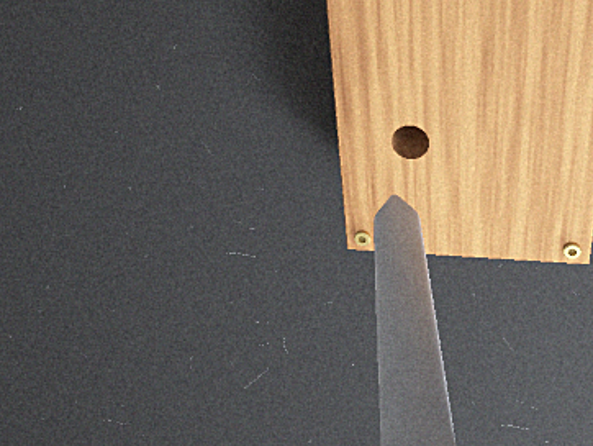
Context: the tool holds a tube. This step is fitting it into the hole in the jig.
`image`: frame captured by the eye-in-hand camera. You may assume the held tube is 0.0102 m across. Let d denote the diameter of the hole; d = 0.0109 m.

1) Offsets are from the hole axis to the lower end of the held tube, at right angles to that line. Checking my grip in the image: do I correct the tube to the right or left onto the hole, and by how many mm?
Right, 0.7 mm
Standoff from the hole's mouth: 32.8 mm
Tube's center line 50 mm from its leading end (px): x=412, y=383
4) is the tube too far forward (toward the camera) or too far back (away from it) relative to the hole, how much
too far forward, 2.4 mm
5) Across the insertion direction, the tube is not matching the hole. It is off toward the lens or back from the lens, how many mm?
Toward the lens, 2.4 mm.
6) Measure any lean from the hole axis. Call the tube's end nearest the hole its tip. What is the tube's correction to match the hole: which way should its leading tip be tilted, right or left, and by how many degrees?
Right, 10 degrees
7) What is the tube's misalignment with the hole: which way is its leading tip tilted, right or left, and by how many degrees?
Left, 10 degrees
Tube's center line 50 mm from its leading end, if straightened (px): x=352, y=380
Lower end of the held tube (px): x=394, y=199
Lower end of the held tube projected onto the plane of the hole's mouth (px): x=409, y=134
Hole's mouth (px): x=410, y=142
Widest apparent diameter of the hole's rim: 38 px
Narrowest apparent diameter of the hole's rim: 33 px
